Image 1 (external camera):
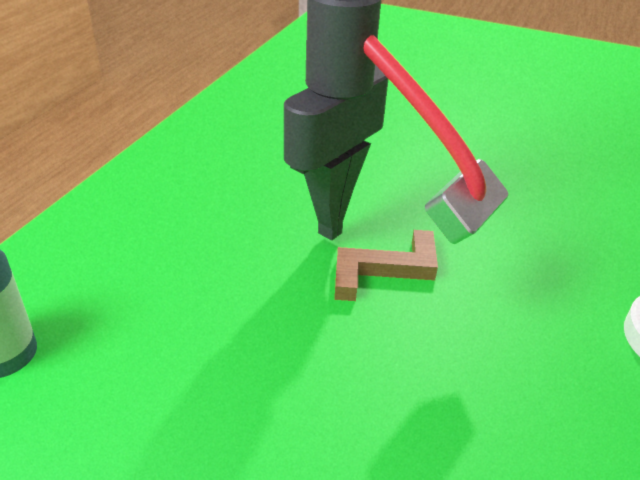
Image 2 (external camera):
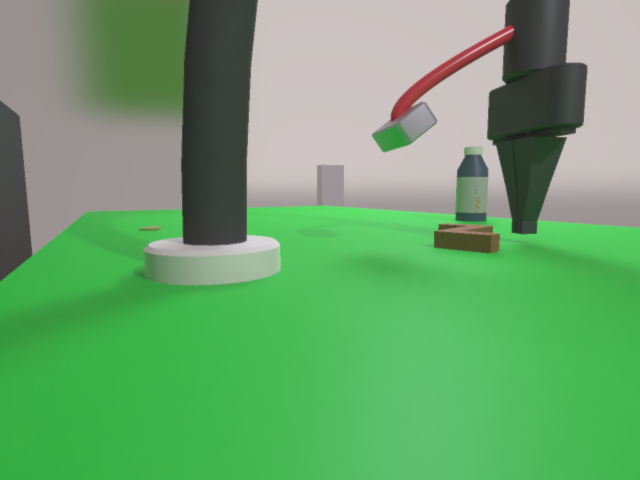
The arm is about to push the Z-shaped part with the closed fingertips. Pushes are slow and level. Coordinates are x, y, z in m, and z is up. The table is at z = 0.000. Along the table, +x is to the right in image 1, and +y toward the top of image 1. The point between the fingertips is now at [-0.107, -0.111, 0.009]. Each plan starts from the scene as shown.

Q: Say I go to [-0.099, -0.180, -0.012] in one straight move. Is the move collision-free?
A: No.

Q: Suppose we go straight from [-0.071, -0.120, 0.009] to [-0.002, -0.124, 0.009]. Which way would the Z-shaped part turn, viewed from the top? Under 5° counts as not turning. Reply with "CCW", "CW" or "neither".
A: CW

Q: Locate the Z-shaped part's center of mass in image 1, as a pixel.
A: [386, 263]

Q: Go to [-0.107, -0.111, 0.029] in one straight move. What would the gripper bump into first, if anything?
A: Nothing

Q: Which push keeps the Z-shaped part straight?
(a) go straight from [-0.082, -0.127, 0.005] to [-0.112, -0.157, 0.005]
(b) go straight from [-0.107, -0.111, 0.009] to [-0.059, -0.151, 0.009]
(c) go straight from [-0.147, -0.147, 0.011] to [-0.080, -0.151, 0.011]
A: (c)

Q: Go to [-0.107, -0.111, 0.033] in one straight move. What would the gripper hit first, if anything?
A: Nothing

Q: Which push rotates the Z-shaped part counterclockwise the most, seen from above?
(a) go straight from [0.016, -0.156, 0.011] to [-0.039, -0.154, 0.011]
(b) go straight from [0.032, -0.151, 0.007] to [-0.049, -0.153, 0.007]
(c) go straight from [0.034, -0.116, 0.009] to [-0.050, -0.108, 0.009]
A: (c)

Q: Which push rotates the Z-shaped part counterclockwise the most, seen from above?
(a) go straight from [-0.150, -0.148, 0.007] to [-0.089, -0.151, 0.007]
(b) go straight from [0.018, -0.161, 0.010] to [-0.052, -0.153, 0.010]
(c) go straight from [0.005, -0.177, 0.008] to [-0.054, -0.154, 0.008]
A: (c)
